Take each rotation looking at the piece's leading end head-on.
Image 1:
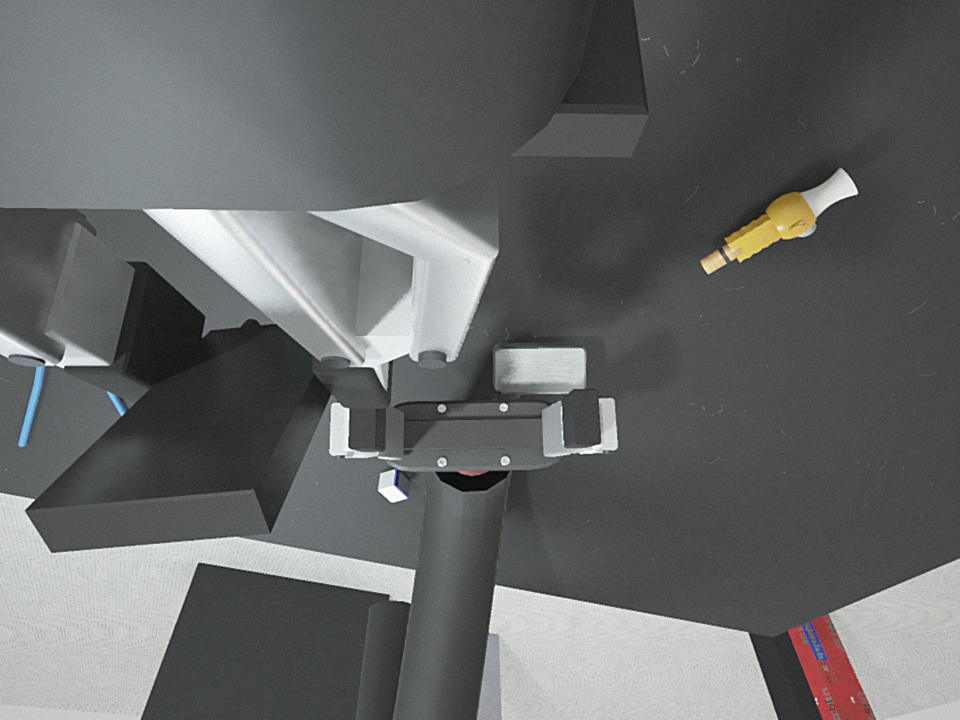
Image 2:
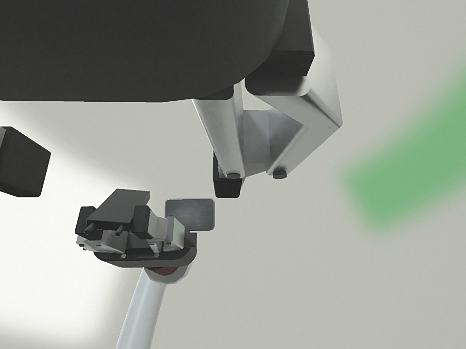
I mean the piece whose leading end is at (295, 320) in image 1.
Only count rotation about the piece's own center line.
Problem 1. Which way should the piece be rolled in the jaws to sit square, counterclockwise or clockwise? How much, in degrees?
counterclockwise, 7°
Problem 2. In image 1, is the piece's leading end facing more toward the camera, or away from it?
away
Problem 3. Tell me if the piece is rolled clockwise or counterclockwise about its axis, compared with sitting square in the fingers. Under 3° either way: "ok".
clockwise
